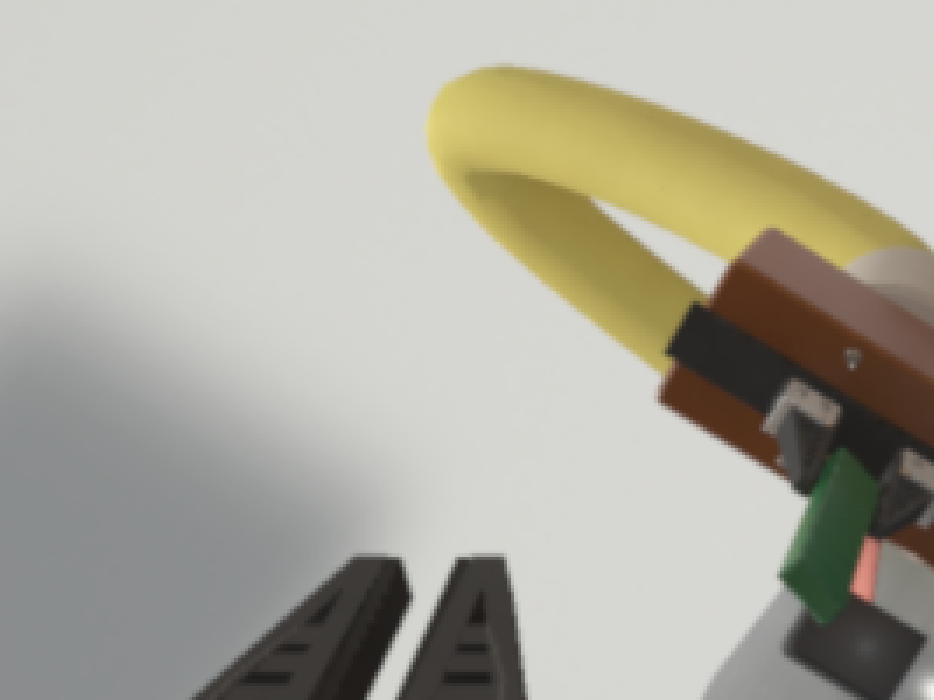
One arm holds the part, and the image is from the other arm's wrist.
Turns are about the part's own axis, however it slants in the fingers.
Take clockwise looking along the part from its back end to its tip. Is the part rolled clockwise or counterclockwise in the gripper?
counterclockwise
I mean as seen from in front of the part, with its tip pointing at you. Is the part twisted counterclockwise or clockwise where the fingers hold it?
clockwise
